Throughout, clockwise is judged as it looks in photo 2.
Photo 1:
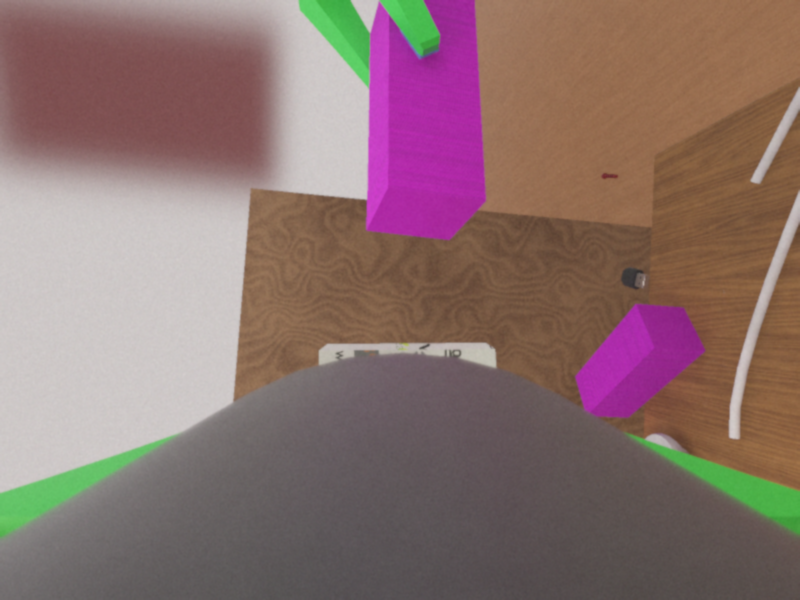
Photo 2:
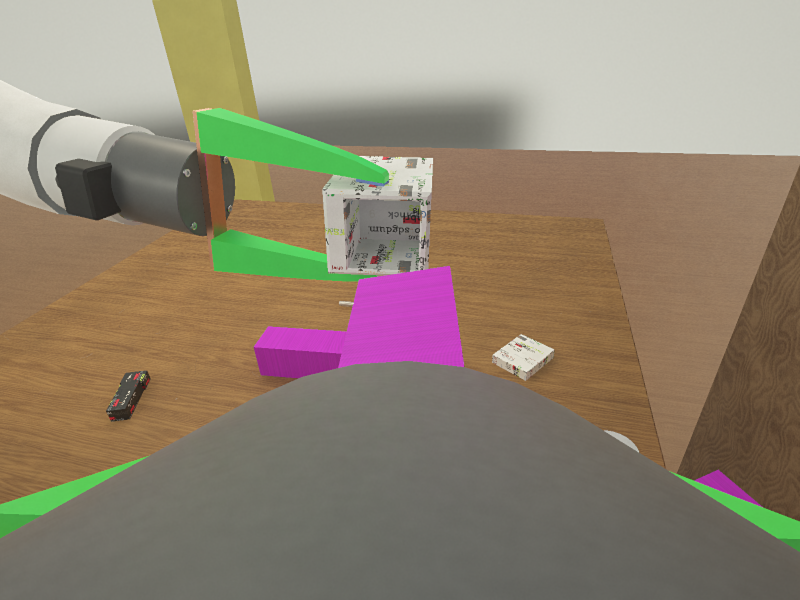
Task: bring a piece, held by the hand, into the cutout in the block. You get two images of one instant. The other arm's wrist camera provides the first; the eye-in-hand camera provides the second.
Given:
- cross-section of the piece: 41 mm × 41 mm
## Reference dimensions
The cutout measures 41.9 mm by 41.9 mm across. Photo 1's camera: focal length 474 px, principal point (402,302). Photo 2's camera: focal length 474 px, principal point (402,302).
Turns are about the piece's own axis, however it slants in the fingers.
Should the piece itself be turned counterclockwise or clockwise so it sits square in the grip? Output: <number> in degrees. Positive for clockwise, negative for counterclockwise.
11

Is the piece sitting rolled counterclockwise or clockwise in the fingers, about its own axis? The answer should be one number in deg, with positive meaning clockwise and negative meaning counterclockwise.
-11
